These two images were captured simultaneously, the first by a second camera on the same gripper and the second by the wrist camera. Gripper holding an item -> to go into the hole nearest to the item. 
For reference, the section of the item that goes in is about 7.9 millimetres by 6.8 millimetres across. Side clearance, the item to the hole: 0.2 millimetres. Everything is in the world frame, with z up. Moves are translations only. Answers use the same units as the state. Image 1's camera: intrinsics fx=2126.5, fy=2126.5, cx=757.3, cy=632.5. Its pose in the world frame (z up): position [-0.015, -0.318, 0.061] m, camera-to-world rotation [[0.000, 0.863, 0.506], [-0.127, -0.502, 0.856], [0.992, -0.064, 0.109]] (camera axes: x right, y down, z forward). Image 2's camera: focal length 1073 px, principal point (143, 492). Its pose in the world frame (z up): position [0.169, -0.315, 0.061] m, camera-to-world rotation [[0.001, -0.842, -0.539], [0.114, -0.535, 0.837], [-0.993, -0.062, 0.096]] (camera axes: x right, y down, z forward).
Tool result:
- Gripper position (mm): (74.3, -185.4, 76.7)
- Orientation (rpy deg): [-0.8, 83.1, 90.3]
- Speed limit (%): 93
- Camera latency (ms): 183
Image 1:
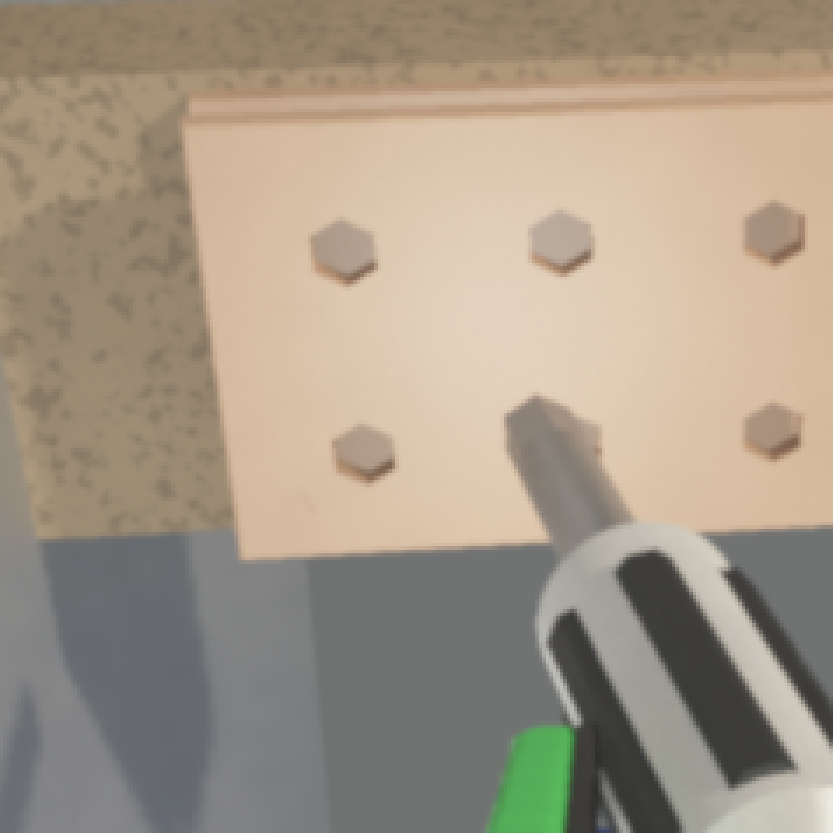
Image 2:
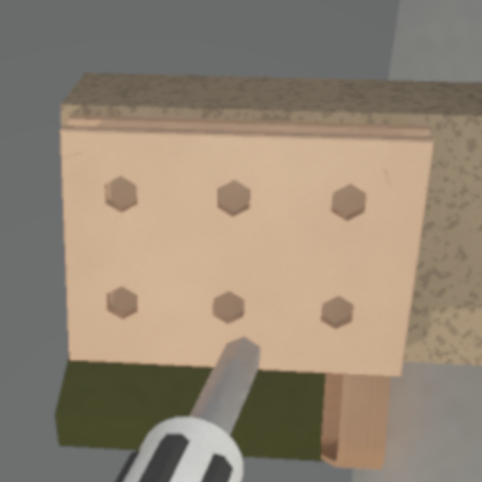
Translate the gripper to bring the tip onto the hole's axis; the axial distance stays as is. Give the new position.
(68.2, -185.4, 81.2)
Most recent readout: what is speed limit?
93%
